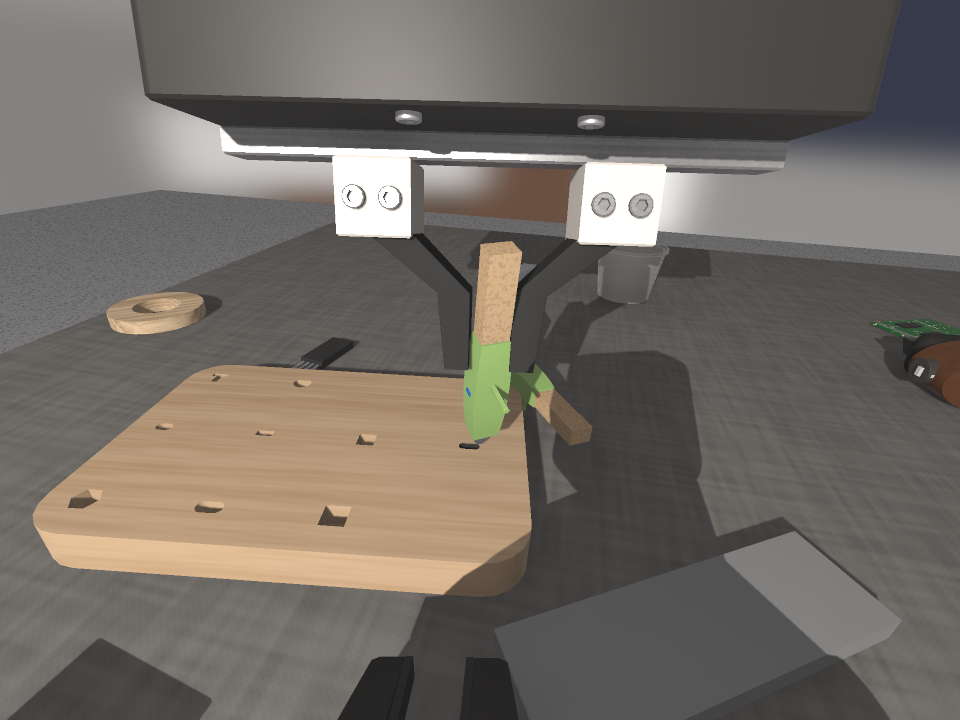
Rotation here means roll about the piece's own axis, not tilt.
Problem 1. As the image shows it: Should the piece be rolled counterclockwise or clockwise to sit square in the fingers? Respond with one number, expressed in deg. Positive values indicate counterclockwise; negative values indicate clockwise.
-23
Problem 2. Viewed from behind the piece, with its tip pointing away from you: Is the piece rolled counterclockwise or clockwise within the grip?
Counterclockwise
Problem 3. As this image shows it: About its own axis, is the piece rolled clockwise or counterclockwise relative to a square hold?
Counterclockwise
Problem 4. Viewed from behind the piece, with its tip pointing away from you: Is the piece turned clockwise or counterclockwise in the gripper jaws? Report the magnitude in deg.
23 degrees counterclockwise
